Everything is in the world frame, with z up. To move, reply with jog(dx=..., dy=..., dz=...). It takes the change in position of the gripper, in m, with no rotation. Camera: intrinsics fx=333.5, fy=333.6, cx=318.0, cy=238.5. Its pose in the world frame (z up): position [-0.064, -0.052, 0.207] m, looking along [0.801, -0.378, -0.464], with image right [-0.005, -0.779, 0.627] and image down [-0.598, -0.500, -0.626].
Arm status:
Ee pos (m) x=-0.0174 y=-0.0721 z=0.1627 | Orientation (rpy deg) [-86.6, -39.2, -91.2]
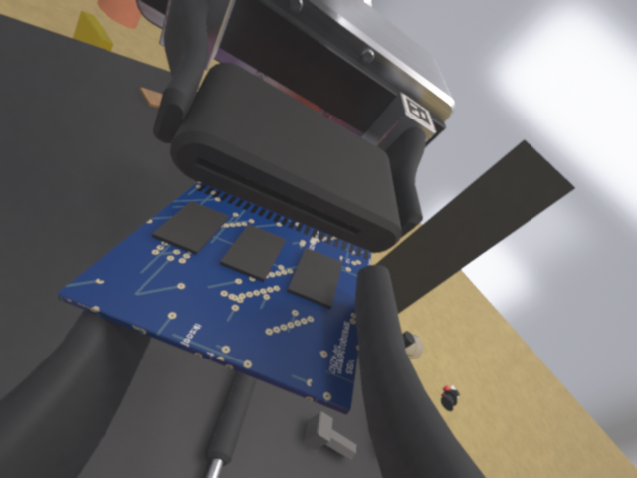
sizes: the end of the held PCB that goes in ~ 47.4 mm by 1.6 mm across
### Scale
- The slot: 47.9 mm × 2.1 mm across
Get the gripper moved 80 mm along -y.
jog(dx=0.0000, dy=-0.0800, dz=0.0000)
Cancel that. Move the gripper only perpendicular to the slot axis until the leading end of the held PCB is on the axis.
jog(dx=0.0000, dy=0.0000, dz=-0.0001)
